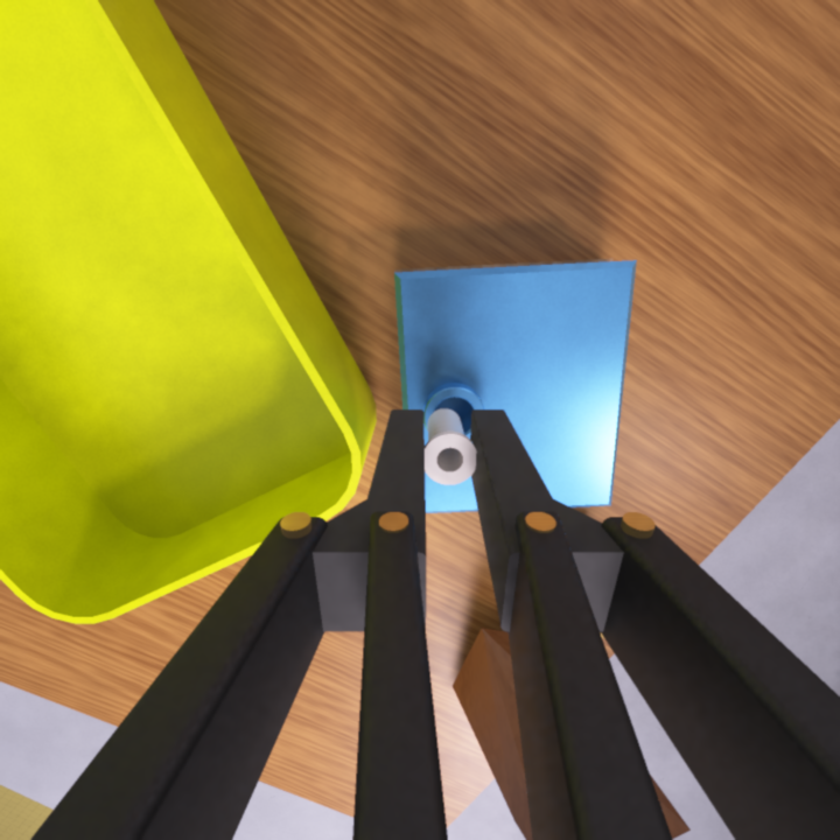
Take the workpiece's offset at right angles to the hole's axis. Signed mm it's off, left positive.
3.5 mm
